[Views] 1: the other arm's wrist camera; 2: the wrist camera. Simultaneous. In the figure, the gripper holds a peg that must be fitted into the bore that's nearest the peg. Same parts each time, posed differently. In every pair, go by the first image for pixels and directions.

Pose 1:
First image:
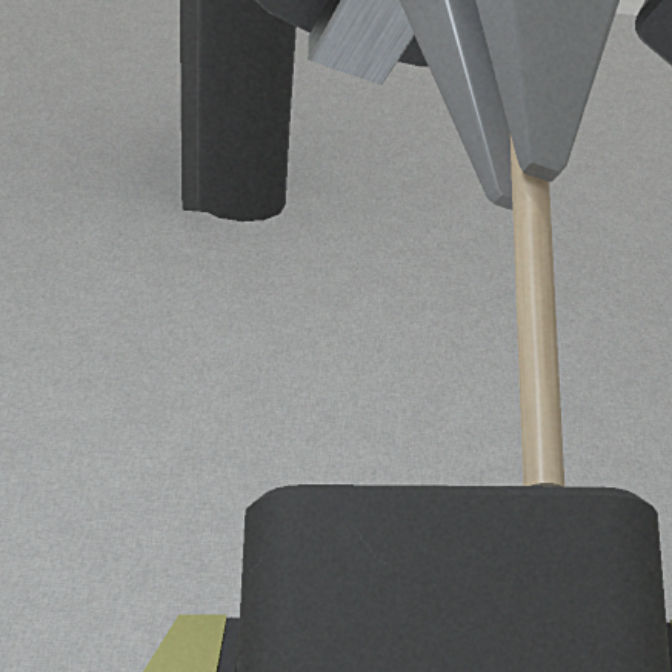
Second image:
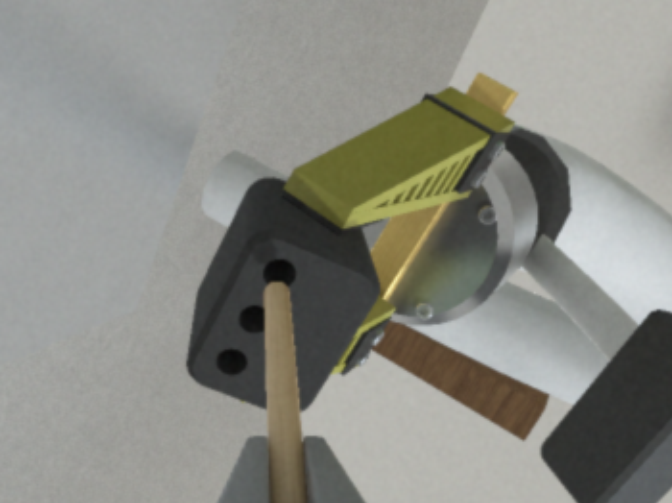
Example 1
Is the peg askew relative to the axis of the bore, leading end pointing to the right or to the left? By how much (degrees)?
0°
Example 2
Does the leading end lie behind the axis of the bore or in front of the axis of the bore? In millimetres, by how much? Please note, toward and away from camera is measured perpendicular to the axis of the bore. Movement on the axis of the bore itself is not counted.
0.7 mm behind
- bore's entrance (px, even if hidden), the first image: (548,554)

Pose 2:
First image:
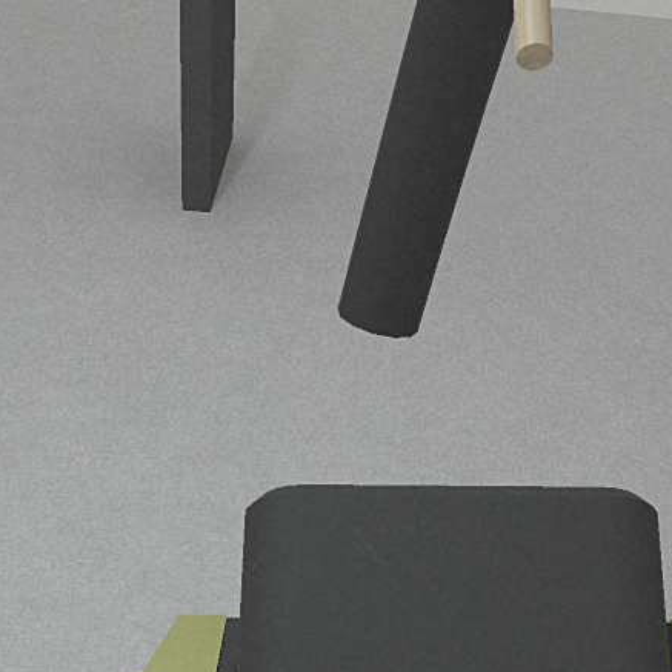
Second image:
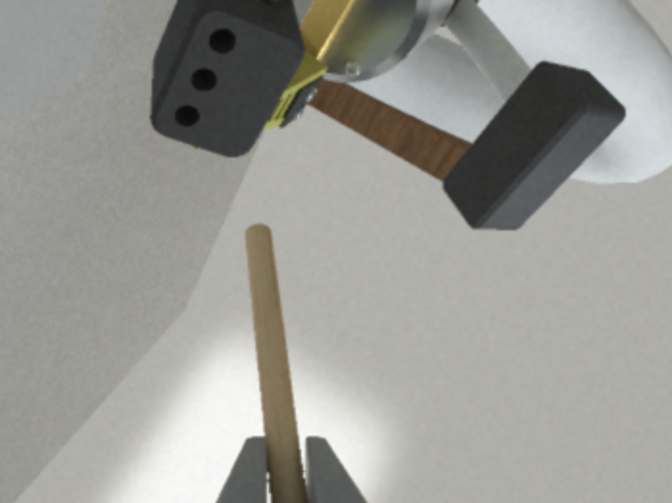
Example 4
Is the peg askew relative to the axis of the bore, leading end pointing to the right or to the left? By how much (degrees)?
0°
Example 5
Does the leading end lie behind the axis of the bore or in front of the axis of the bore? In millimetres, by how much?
2.9 mm in front
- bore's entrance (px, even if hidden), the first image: (548,554)
